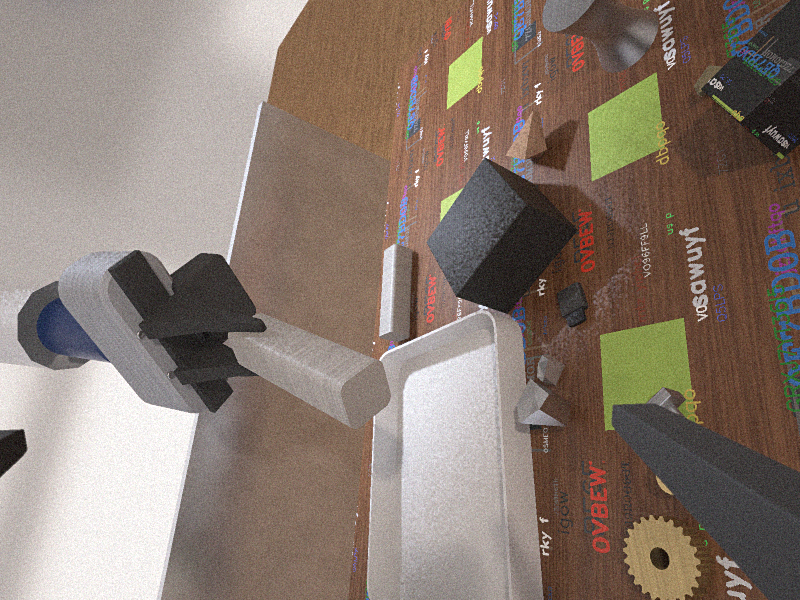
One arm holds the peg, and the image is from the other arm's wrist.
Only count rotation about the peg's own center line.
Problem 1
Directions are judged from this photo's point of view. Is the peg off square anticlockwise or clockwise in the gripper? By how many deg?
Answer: 9° clockwise

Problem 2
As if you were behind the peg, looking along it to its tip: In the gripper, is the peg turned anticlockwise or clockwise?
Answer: Anticlockwise

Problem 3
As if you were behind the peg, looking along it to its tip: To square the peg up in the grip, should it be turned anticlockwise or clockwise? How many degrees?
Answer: 9° clockwise

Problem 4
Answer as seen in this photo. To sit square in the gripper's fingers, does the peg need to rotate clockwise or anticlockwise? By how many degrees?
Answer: 9° anticlockwise

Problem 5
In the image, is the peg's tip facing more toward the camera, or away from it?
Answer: Toward
